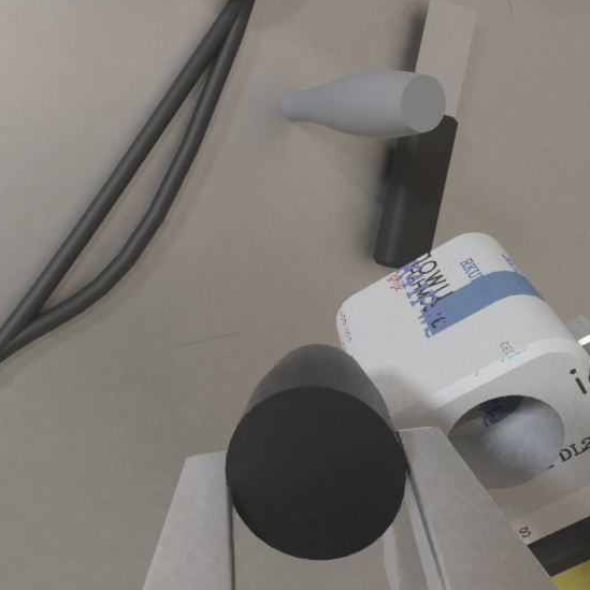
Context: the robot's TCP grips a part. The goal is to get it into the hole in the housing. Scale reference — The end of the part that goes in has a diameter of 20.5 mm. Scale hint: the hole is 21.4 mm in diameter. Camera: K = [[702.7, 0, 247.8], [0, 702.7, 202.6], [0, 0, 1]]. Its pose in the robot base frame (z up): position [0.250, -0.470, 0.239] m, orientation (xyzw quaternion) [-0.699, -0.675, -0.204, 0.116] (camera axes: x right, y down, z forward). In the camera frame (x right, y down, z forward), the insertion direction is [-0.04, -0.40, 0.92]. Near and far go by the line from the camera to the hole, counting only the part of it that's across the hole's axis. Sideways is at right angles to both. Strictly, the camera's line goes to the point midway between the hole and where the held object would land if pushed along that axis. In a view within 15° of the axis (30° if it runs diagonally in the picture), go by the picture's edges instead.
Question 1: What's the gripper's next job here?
Tilt the part's back end 21° away from the camera, pivoting on its leading end. Shift the part 26 mm right and 28 mm away from the camera. Then guide it straight in.
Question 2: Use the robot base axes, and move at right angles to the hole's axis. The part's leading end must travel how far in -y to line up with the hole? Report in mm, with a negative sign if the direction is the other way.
-33
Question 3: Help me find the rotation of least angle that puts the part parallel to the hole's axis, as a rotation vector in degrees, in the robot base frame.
[-9, 16, 10]
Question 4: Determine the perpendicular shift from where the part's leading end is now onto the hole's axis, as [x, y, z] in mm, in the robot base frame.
[15.4, 33.4, 10.1]
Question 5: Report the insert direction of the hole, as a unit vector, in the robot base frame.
[-0.28, 0.39, -0.88]
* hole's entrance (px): (504, 443)
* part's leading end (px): (318, 393)
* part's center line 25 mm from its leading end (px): (314, 463)
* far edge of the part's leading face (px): (335, 440)
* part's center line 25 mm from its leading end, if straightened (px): (343, 520)
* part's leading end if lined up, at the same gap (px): (516, 465)
